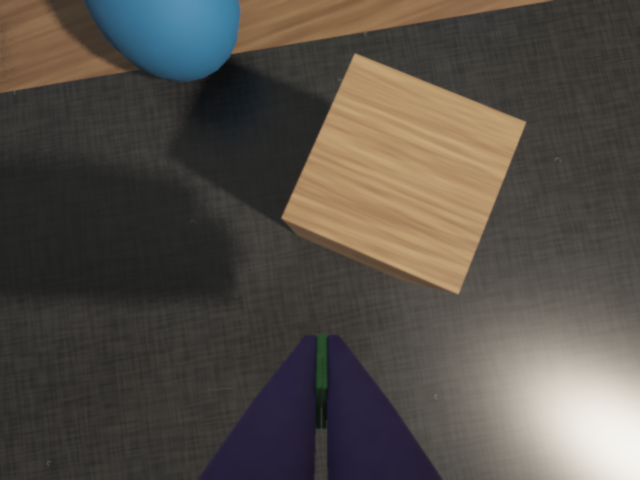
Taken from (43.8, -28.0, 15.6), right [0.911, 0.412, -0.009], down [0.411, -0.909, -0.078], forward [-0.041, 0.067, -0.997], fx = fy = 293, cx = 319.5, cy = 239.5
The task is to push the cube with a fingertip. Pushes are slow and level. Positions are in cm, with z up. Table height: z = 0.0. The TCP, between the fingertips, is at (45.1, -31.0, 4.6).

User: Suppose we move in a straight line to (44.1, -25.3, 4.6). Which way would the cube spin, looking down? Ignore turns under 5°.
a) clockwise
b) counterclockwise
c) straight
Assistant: a
